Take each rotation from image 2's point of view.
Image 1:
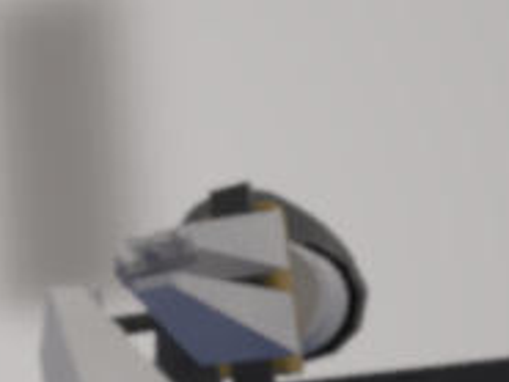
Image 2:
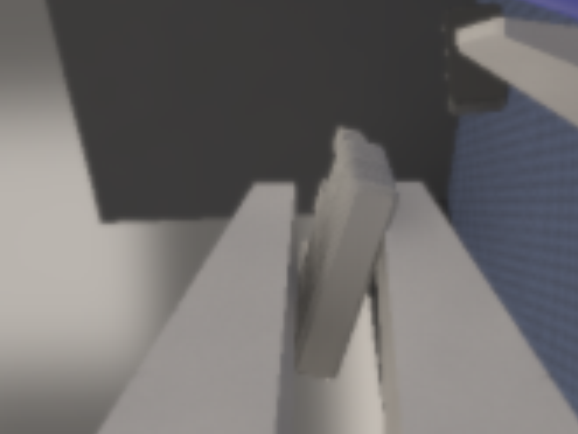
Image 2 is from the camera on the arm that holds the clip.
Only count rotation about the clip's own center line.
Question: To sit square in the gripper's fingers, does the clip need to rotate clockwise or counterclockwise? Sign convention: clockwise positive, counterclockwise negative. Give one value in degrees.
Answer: -17
